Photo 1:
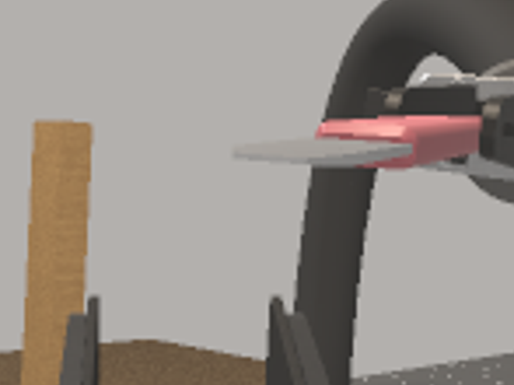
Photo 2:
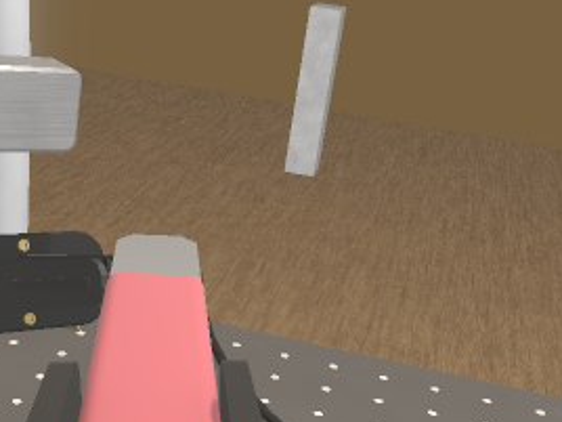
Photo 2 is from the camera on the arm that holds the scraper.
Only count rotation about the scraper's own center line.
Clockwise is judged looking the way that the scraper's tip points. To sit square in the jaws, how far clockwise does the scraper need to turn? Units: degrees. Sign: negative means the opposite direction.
-3.0

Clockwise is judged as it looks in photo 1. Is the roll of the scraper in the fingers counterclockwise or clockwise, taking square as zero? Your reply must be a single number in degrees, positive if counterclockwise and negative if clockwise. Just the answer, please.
+3.0

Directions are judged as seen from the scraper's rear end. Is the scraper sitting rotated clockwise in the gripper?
yes

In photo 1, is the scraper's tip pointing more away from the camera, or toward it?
toward
